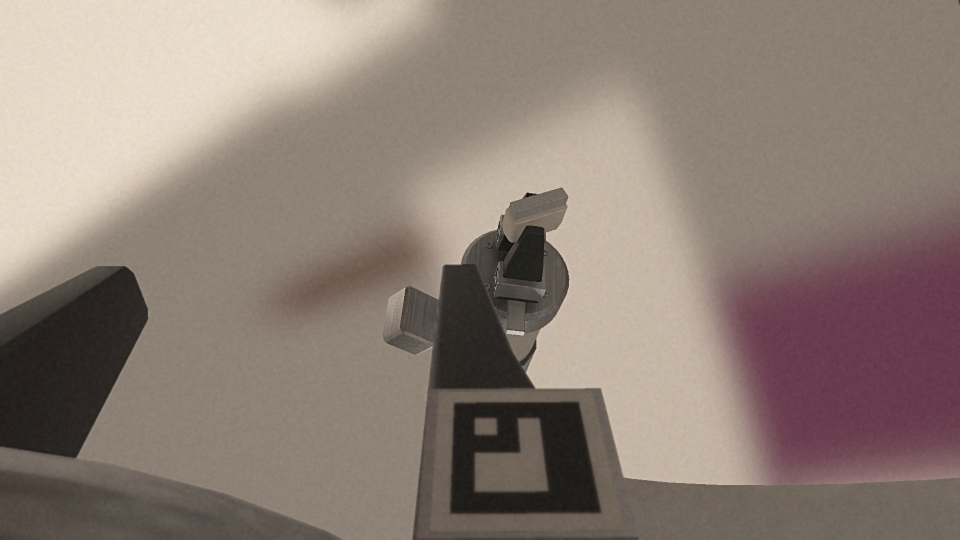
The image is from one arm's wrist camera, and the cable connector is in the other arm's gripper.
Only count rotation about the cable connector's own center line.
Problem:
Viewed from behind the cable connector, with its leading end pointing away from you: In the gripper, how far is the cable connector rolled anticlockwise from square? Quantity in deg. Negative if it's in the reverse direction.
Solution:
-29

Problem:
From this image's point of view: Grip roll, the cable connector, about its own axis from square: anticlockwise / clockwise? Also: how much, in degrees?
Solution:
anticlockwise, 29°

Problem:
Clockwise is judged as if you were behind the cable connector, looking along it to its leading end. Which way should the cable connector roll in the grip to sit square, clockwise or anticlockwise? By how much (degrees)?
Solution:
anticlockwise, 29°
